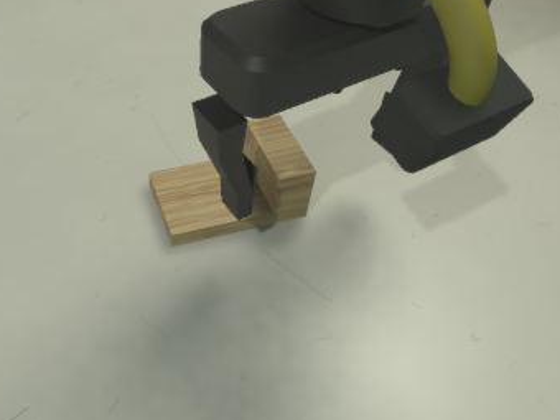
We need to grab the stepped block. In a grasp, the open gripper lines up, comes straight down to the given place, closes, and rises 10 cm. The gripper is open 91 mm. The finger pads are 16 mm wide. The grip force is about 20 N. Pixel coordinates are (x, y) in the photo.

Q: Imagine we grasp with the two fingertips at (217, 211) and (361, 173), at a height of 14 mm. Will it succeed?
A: Yes.
